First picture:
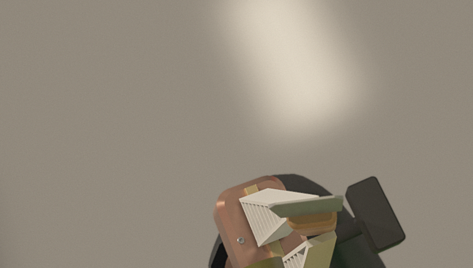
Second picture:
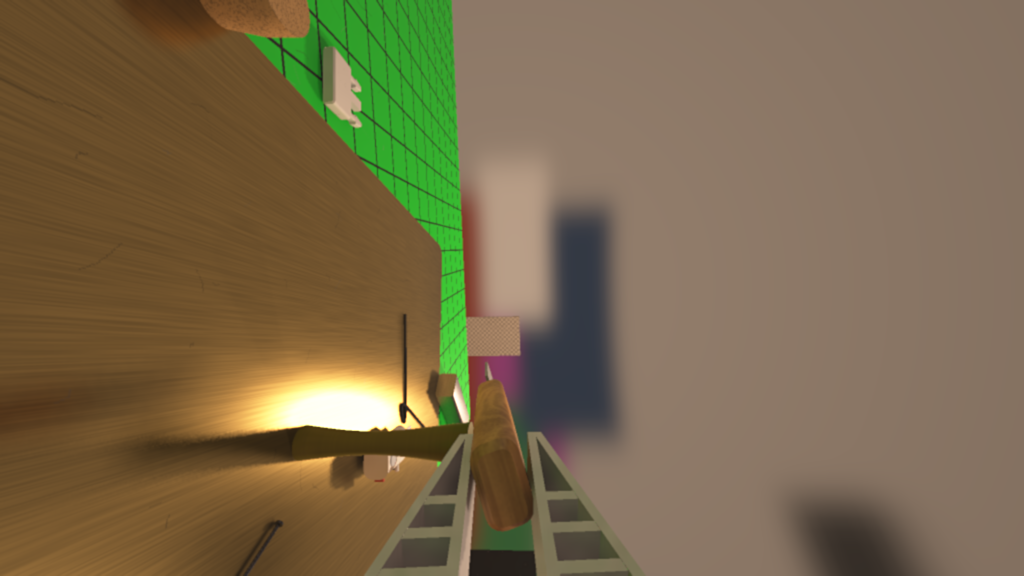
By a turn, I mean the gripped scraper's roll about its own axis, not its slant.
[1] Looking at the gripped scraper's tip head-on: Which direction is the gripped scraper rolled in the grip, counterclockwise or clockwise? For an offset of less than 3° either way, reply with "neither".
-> Clockwise
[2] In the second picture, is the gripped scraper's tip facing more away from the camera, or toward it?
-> Away
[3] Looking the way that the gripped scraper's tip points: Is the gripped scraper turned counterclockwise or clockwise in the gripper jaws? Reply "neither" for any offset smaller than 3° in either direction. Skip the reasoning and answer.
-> Counterclockwise
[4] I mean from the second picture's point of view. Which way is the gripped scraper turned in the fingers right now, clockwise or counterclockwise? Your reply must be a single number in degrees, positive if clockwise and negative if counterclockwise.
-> -16
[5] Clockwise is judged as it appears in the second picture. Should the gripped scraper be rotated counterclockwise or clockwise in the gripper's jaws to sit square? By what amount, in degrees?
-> 16° clockwise
